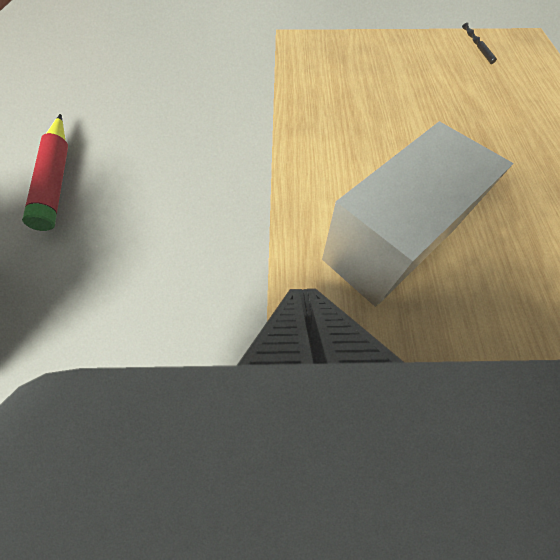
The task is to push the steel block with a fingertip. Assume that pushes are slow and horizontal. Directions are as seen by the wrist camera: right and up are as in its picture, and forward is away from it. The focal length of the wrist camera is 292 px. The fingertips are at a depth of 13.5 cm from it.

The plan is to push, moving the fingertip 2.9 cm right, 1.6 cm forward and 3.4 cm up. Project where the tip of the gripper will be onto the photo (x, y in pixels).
(355, 236)

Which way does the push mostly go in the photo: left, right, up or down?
up

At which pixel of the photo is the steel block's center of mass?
(406, 217)

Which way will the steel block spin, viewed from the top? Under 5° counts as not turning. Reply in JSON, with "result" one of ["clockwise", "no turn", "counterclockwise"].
{"result": "clockwise"}
